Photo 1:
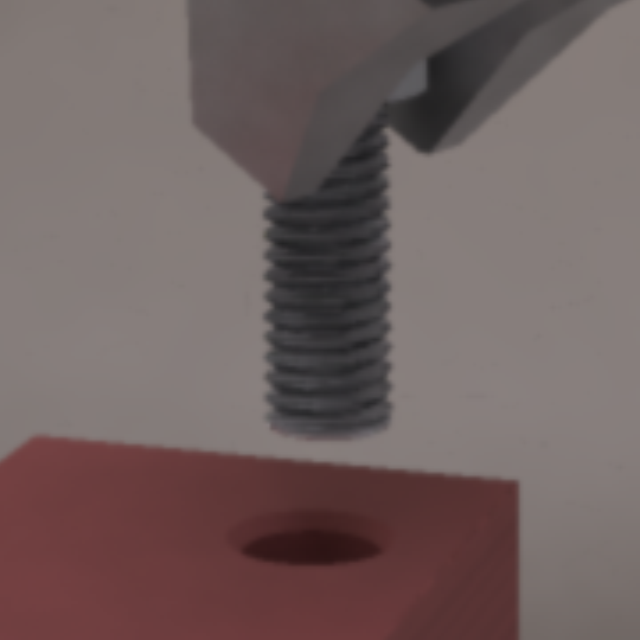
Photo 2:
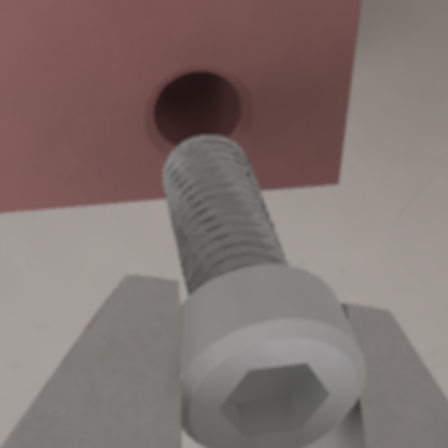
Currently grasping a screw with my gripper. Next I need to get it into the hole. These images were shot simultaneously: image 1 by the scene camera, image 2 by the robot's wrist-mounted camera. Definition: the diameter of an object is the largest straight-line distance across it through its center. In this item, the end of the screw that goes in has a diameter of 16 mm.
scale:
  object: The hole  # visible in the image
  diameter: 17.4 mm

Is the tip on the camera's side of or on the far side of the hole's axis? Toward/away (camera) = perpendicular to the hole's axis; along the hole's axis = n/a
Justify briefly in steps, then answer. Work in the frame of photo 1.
Photo 1: tip at (328, 424), hole at (311, 537)
Photo 2: tip at (205, 171), hole at (199, 116)
Let g be the gap along the axis, d the offset away from photo 1's camera, and s the offset to the right in photo 1
s ≈ 2.3 mm
In photo 1 it looks 13.6 mm out along the axis: 0.95 g + 0.31 d = 13.6
In photo 2 it looks -2.0 mm across the axis (right is positive): 1.0 d + 0.03 s = -2.0
Solving: g = 15.0 mm, d = -2.1 mm
Final answer: Camera's side
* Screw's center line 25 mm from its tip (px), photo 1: (326, 224)
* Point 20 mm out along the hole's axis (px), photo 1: (309, 379)
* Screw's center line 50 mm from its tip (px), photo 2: (267, 378)
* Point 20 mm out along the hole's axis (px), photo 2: (217, 172)
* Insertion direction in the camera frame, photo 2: [-0.20, -0.56, 0.80]
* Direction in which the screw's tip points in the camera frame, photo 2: [-0.20, -0.56, 0.80]
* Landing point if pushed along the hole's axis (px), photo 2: (193, 130)
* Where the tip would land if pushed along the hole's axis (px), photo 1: (329, 542)
